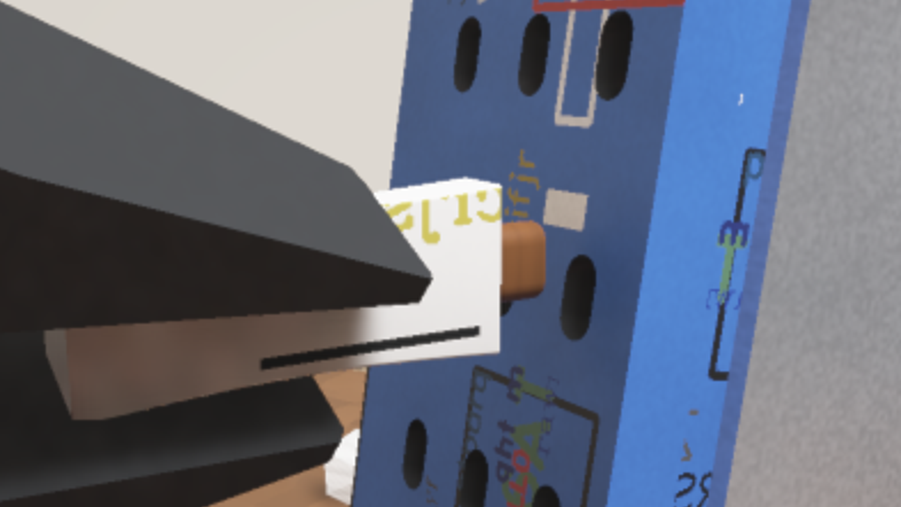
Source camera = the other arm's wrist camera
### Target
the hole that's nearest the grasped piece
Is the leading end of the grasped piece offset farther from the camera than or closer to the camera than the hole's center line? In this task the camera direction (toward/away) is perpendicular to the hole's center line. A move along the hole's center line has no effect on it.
Farther

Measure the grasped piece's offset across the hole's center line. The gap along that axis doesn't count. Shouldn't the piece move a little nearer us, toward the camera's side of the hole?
Yes
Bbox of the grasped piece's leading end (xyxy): [521, 220, 546, 297]

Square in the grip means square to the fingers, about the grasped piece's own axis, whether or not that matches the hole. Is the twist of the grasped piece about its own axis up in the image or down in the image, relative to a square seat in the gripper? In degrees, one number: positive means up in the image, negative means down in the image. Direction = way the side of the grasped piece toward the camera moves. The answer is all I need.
30.2
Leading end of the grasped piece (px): (534, 259)
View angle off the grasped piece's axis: 54.2 degrees

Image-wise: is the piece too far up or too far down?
Too far up
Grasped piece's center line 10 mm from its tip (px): (442, 270)
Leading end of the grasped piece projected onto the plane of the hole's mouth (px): (566, 261)
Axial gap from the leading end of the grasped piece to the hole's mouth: 3.8 mm

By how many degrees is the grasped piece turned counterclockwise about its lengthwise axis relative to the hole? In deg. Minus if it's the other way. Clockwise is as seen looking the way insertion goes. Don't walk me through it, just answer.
-1.1

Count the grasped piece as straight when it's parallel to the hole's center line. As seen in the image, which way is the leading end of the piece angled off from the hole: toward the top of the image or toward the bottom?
top

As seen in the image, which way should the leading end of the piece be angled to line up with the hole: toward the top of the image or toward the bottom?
bottom

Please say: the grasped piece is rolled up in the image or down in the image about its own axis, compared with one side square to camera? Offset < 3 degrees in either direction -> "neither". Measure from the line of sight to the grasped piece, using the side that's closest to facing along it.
Down
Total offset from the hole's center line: 3.9 mm
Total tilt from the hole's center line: 9.6 degrees
